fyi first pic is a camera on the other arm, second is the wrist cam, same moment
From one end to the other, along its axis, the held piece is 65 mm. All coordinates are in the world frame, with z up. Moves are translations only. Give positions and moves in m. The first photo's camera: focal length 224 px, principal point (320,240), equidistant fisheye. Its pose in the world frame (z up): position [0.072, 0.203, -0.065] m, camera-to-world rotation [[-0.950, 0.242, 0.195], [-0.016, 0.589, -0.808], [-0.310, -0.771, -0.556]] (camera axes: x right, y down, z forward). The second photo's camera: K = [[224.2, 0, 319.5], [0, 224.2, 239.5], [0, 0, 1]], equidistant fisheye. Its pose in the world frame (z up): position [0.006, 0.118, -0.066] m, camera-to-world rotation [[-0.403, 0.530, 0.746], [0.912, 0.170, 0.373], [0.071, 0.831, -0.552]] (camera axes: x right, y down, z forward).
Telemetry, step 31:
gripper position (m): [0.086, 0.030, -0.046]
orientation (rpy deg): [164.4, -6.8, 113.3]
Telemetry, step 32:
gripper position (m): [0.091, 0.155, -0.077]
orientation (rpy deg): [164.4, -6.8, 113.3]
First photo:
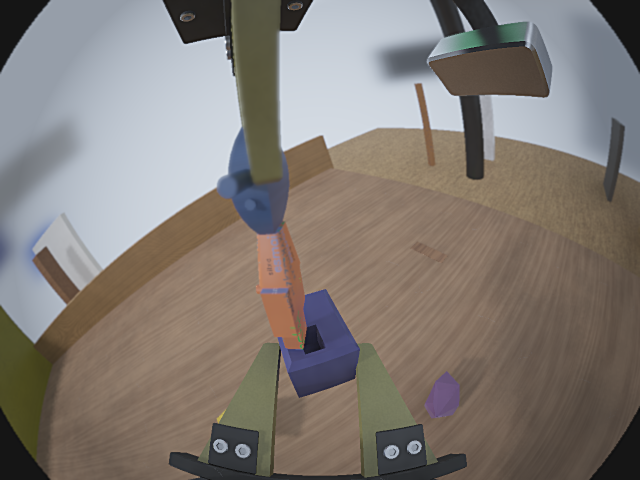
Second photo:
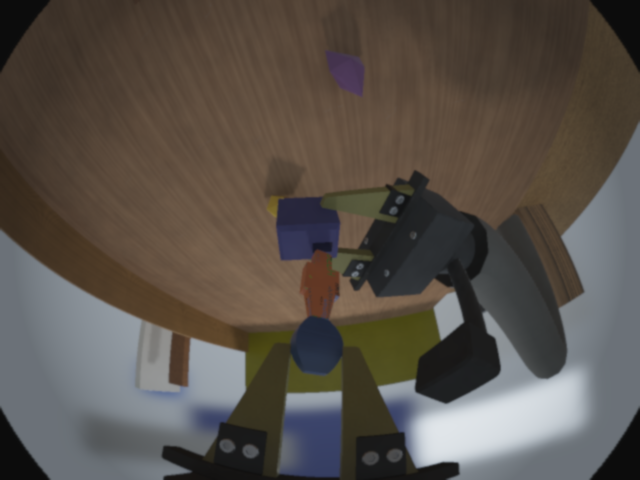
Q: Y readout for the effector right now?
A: 0.155 m
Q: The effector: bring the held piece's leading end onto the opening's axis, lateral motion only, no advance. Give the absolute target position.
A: [0.087, 0.154, -0.078]
